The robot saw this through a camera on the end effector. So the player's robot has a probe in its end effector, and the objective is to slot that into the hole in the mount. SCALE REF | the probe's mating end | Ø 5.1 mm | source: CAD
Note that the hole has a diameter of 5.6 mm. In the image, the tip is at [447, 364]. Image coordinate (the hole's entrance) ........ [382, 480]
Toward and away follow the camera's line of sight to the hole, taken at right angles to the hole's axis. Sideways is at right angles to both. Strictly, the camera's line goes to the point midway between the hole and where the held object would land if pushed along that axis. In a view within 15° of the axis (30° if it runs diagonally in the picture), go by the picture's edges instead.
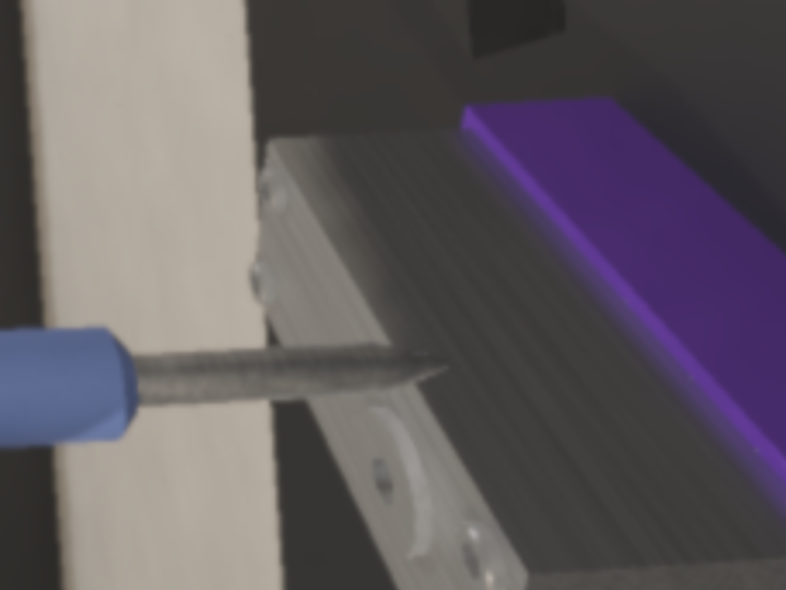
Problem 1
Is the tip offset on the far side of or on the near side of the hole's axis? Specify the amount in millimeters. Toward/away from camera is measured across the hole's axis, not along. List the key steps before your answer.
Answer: Tip at [447, 364], hole at [382, 480]
Gap along the axis ≈ 1.4 mm
Pushed straight in, it lands at [460, 363]
Its miss has a component of 106.7 px to the near side
Scale that way ≈ 3.6 px/mm
Offset = 106.7 / 3.6 = 29.6 mm
=> 29.6 mm to the near side

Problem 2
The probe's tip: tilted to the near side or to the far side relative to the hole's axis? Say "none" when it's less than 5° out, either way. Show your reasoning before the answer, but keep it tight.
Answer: Tip at [447, 364]
30 mm back along its center line: [179, 378]
If it were straight, that would be at [176, 380]
The difference has a component of 3.0 px to the near side
At about 2.26 px/mm, that's 3.0 / 2.26 = 1.3 mm
Its tail end leans asin(1.3 / 30) = 2° that way, so its tip points to the far side
=> none
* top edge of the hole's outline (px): [376, 454]
